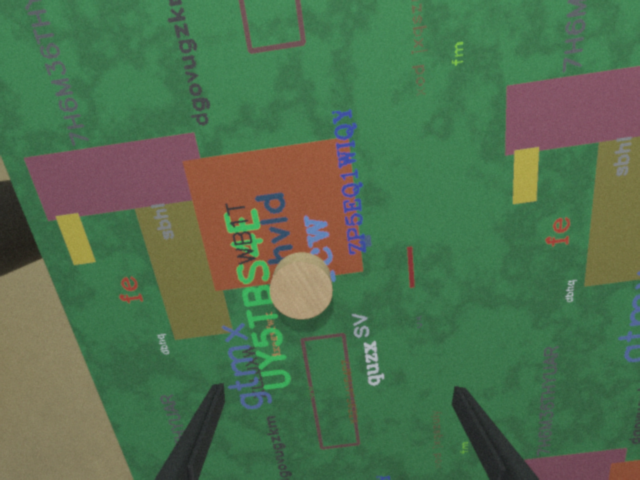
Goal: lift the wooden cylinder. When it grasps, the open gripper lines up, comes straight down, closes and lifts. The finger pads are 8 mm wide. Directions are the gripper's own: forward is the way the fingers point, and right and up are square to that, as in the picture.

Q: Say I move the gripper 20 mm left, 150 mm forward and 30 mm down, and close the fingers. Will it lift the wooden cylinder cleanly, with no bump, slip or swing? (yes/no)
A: yes

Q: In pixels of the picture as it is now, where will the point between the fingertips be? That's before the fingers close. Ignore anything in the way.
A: [300, 287]

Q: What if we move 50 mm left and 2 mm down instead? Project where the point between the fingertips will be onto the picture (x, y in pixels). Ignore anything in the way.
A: [195, 396]

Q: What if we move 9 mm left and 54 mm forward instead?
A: [313, 315]

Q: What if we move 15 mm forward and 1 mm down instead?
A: [336, 367]
